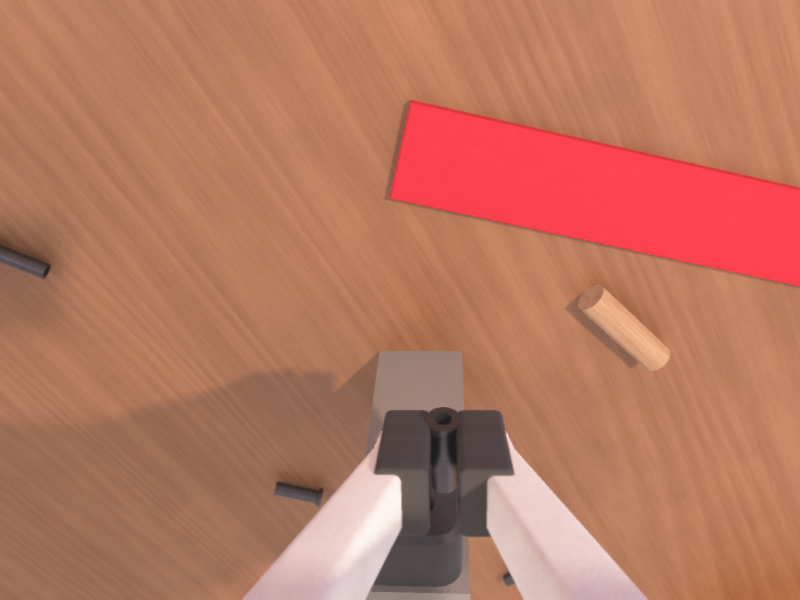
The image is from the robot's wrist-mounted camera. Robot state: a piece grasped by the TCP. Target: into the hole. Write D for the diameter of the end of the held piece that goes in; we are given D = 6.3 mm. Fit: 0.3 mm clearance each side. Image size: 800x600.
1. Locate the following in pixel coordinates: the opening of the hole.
[422, 503]

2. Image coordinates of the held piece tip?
[444, 483]

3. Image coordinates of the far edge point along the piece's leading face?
[443, 474]

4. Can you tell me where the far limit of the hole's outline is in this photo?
[422, 493]

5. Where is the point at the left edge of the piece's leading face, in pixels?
[431, 484]

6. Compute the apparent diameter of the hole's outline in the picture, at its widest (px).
25 px

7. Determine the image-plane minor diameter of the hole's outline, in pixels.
20 px

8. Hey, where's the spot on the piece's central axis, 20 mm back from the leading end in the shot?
[443, 426]

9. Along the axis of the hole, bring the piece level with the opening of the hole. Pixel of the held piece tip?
[444, 515]

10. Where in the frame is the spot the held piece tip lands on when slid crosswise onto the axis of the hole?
[421, 471]

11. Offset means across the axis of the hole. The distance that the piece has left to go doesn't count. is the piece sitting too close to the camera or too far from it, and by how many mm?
too close to the camera, 4.3 mm

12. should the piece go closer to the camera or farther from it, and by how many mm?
farther from the camera, 4.3 mm

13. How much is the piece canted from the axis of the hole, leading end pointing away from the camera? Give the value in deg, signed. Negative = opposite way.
-0.7

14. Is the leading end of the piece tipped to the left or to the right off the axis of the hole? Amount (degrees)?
0.0°

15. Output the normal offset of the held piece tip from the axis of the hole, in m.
0.0072 m
